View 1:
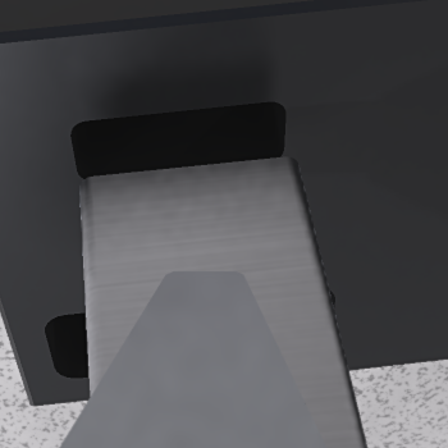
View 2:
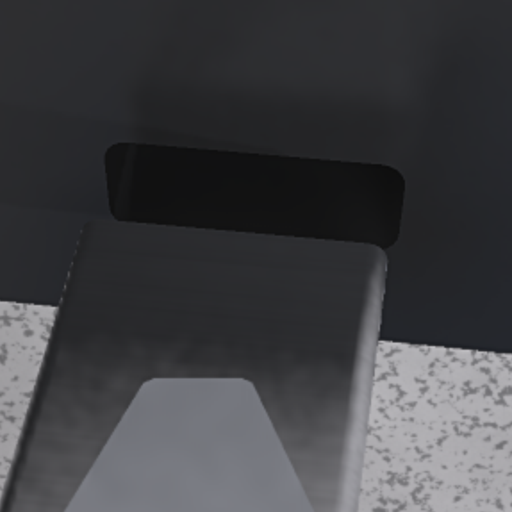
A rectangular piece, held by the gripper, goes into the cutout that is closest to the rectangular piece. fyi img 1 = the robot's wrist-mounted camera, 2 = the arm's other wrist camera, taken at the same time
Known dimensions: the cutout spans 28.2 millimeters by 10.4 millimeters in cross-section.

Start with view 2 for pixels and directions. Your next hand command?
It's lined up and straight, so slide it straight in.
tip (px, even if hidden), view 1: (189, 188)
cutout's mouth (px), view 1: (179, 142)
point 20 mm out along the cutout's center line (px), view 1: (197, 254)
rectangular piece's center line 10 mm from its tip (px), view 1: (198, 246)
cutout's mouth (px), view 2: (252, 197)
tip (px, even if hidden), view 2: (234, 262)
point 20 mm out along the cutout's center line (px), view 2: (218, 353)
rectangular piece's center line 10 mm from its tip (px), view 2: (217, 342)
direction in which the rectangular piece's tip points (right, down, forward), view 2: [0.17, -0.82, 0.55]
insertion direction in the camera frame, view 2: [0.18, -0.81, 0.55]
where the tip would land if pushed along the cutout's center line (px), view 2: (248, 197)
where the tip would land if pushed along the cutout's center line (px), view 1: (182, 142)
